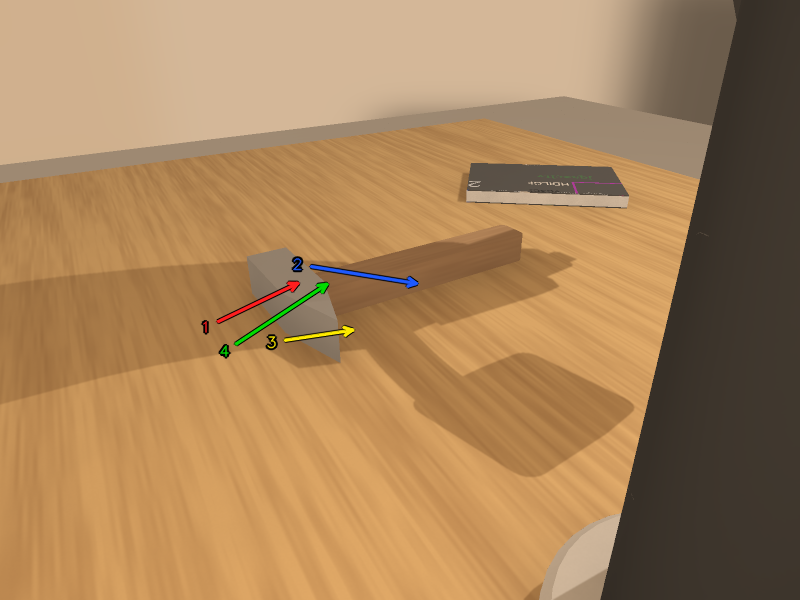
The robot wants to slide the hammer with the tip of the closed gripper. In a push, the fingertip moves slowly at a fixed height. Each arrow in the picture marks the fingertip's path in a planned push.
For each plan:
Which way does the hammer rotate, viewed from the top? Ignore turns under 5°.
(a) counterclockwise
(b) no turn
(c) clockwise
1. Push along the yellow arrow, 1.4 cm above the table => a
